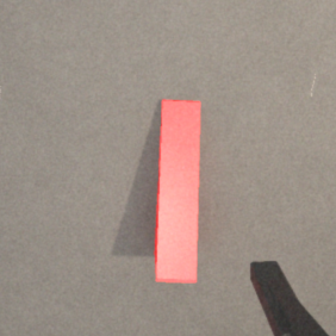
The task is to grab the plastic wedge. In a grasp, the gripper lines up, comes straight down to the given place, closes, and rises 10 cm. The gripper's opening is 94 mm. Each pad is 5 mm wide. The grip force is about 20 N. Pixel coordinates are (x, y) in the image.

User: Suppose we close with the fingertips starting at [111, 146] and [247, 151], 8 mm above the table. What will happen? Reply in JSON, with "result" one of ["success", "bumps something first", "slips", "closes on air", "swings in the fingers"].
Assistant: {"result": "success"}
